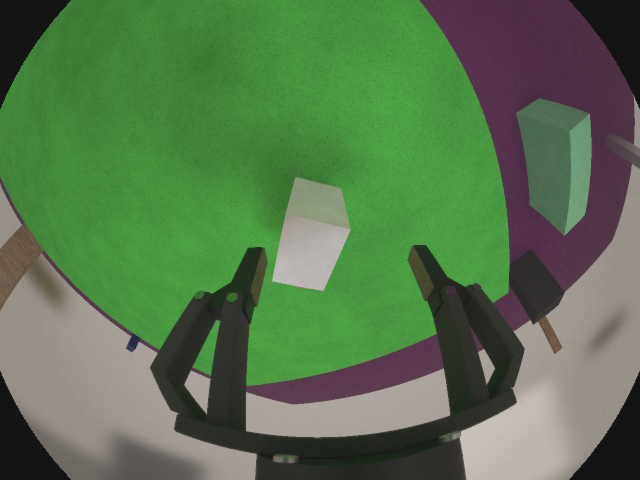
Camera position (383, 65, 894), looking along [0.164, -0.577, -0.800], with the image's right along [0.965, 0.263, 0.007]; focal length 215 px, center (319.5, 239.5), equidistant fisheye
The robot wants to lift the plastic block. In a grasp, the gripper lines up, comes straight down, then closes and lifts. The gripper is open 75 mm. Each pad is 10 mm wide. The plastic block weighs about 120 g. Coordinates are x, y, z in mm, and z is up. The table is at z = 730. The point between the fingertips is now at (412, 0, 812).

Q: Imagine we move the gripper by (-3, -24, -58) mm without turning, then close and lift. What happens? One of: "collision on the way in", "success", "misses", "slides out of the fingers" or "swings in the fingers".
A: success

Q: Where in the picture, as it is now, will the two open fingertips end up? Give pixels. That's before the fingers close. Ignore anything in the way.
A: (273, 227) and (368, 226)
